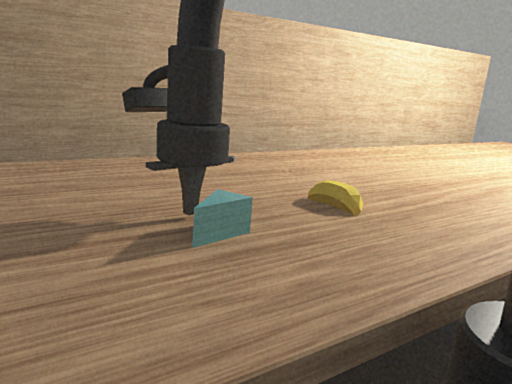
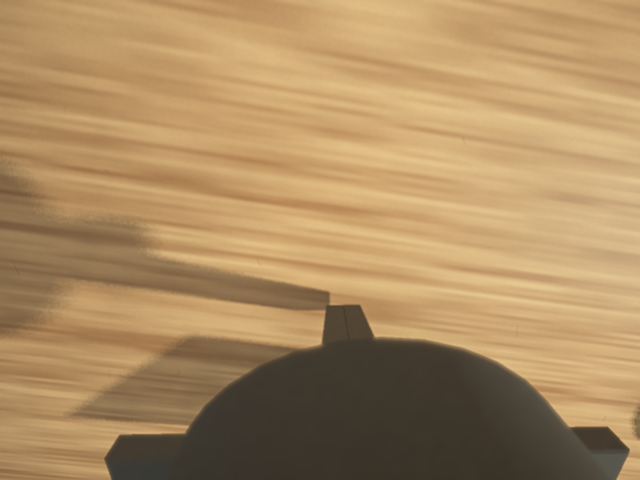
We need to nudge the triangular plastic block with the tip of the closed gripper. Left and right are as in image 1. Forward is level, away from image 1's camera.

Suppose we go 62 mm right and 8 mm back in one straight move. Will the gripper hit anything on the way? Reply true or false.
true
